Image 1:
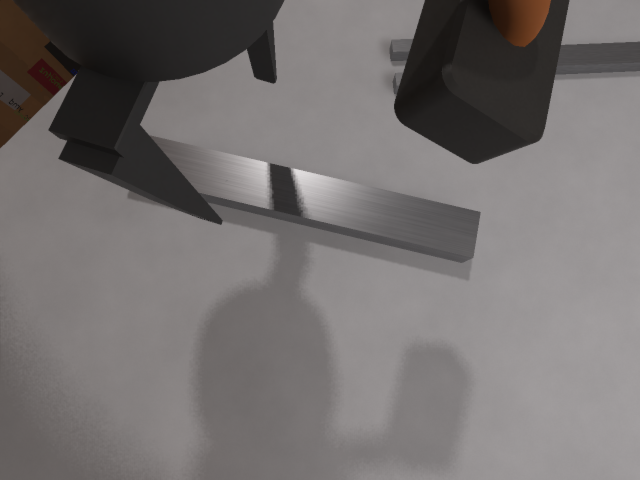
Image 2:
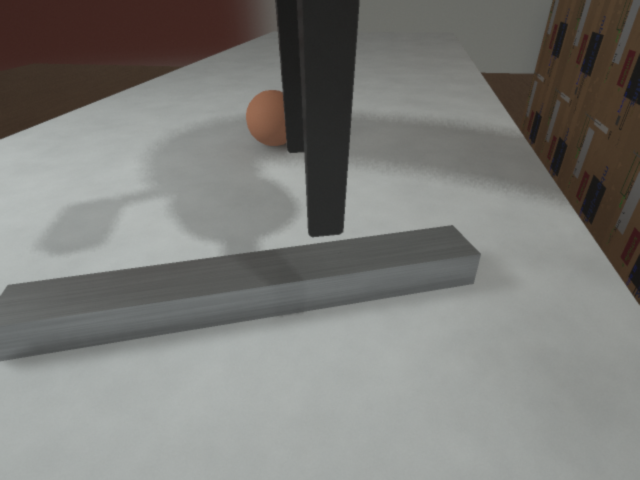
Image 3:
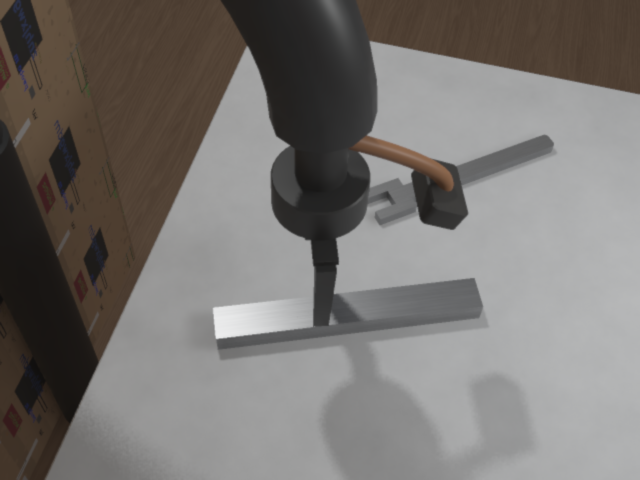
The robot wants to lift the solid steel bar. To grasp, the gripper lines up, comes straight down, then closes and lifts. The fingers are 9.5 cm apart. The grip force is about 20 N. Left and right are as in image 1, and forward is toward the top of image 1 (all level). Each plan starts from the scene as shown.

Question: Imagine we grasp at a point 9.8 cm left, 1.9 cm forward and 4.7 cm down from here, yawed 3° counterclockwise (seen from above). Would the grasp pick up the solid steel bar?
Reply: No

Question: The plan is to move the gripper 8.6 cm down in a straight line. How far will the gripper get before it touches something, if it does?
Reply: About 7.4 cm

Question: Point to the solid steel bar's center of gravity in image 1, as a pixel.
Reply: (297, 197)
